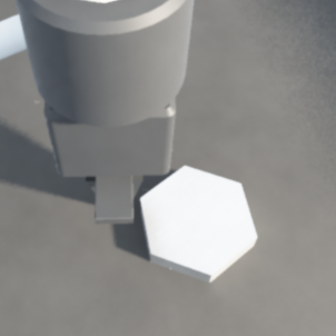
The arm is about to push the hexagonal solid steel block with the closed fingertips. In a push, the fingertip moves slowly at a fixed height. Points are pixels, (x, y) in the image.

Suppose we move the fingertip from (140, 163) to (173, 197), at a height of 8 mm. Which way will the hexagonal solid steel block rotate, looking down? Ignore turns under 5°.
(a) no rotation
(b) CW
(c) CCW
a
